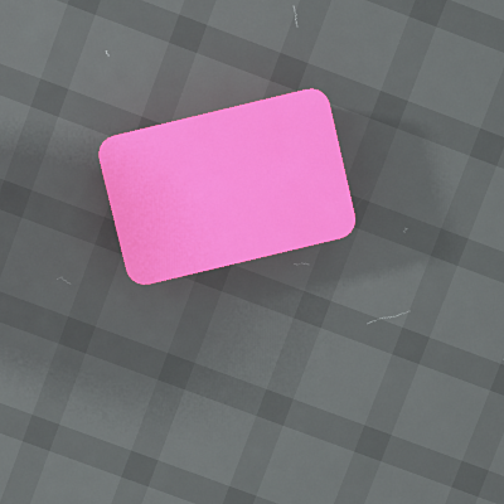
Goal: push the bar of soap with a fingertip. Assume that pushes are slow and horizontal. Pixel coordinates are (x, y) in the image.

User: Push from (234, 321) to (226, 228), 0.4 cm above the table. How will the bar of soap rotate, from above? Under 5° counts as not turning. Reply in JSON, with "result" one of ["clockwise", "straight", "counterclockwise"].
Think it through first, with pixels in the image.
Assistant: In the image, it goes mostly up.
The center of mass is at (224, 187).
The push's line passes through the center of mass.
Pushing up, through the center of mass, slides it with almost no turn.
Answer: {"result": "straight"}
